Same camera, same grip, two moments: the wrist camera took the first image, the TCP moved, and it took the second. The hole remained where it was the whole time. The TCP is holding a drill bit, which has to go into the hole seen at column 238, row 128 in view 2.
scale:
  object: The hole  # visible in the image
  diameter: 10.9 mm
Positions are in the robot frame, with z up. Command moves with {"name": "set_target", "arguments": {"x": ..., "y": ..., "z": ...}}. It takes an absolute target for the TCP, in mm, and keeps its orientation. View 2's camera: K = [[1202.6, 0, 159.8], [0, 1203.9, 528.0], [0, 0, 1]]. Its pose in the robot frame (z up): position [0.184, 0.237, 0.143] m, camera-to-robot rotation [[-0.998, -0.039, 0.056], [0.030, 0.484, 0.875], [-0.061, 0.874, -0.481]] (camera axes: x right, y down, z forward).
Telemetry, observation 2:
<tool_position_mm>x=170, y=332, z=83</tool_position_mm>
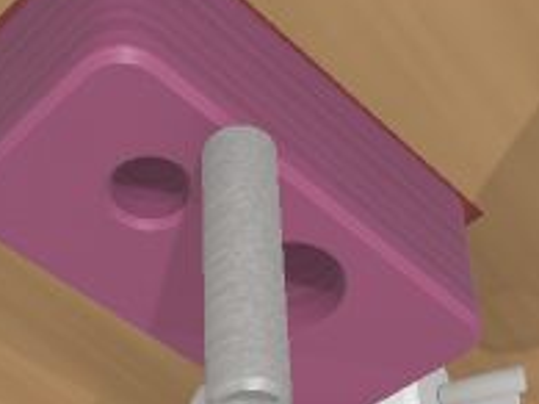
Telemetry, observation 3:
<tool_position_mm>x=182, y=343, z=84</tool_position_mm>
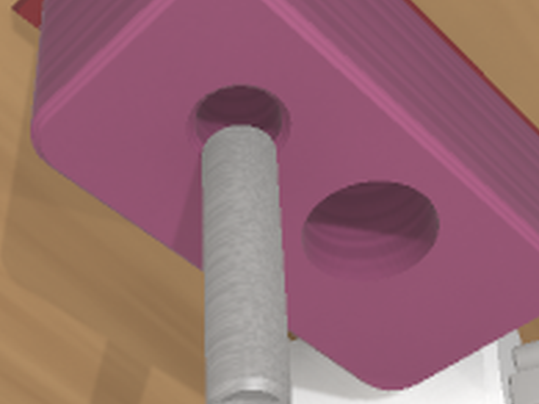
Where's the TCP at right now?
x=182, y=343, z=84
